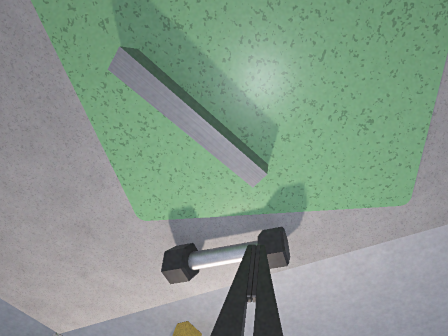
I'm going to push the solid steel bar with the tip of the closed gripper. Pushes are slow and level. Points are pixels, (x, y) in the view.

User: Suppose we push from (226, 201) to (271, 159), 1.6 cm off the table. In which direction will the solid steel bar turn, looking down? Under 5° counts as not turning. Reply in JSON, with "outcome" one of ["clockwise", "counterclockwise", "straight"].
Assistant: {"outcome": "counterclockwise"}
